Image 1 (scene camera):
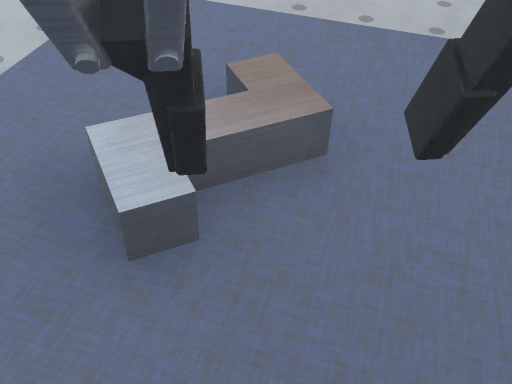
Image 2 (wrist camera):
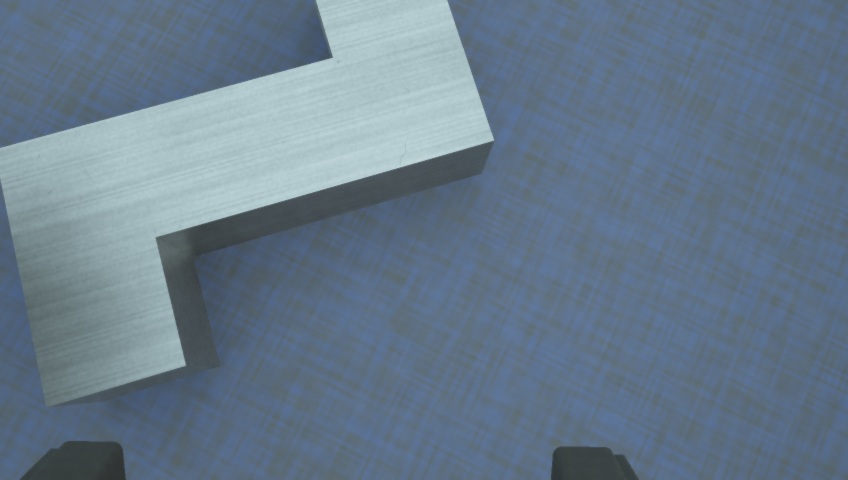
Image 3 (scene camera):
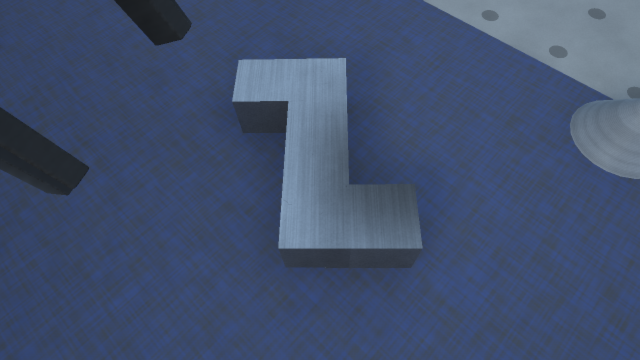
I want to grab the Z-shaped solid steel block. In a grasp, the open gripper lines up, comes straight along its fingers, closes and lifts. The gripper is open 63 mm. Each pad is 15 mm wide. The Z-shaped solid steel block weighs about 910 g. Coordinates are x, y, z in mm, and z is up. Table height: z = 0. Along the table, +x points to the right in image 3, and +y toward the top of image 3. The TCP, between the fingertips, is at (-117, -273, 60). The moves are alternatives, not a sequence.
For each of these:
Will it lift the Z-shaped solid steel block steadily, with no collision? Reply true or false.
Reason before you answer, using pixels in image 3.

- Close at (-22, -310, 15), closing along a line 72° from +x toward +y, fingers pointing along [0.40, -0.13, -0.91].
Open fingertips: (353, 304) and (391, 171)
Their height above the table: 15 mm
Way in: clear.
The fingers overlap it by 16 mm from their tips.
Width at the pads: 35 mm
Once gripped, the pads press on it about 15° from head-on.
Weight: about 910 g
Center of mass: (317, 155)
That's more twist than the pads can resist.
Answer: false

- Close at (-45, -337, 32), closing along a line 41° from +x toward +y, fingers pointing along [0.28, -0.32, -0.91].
Open fingertips: (247, 349) and (381, 229)
Their height above the table: 32 mm
Way in: clear.
Between the pads: nothing. They close 4 mm short of it.
Answer: false
